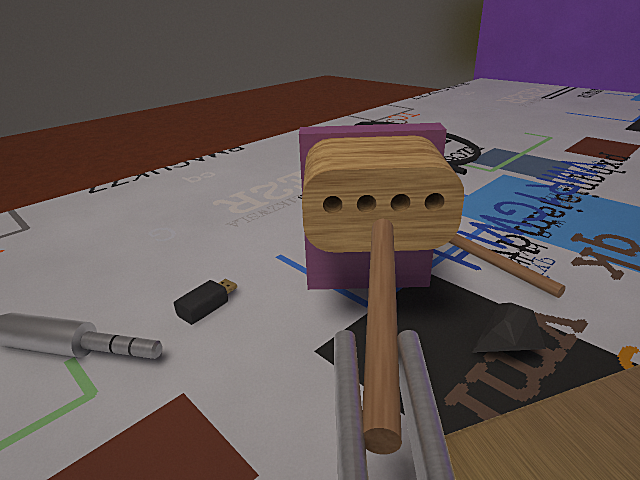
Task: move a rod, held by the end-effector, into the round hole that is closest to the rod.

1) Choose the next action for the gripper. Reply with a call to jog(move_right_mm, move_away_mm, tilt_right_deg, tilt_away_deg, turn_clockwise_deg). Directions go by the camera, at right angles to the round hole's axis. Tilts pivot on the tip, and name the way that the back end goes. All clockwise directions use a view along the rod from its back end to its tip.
jog(-2.9, 0.1, 7, 2, 0)
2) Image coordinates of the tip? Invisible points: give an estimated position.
[382, 228]
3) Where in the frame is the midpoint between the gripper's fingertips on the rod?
[374, 344]
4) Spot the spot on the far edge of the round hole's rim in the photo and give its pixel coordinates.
[368, 212]
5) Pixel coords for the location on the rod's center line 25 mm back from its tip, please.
[382, 279]
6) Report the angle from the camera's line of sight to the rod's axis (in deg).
28
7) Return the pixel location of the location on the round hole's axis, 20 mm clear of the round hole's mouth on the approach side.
[373, 234]
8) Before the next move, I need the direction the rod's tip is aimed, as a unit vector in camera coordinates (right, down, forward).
[0.13, -0.49, 0.86]
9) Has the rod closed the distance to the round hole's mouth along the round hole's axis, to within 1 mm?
No
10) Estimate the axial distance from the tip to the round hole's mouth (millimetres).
18.0
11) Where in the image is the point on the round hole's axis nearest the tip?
[372, 231]
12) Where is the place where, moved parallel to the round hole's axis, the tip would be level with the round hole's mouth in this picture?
[375, 201]
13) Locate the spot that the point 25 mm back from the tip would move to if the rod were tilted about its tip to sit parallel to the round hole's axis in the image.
[396, 279]
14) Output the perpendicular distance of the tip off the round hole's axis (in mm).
2.9
